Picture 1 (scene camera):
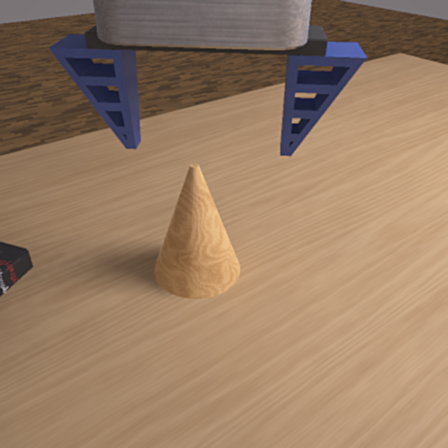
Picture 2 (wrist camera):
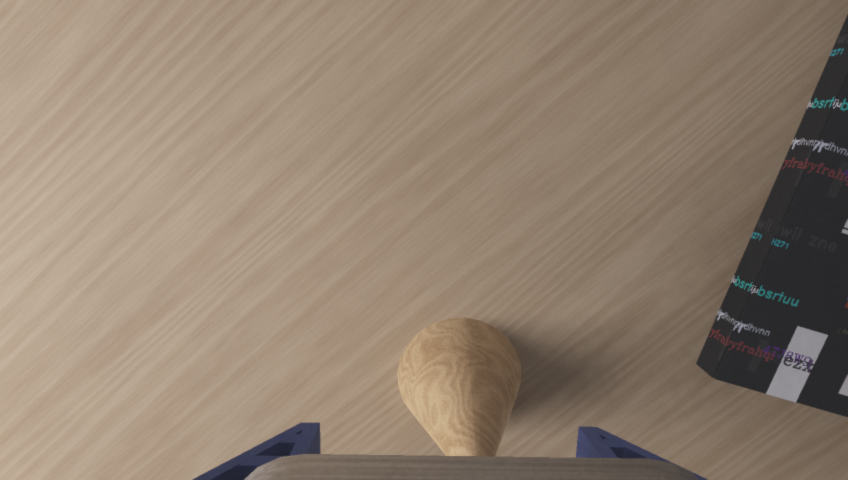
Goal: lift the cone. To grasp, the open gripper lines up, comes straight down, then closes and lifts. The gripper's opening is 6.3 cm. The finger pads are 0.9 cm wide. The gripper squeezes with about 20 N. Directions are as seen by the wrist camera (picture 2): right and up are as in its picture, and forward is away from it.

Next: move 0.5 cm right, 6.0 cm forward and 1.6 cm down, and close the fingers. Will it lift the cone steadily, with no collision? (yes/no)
yes

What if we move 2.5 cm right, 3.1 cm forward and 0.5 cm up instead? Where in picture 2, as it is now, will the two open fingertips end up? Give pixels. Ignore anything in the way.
(421, 384) and (629, 388)

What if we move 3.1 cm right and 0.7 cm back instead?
(447, 450) and (717, 454)
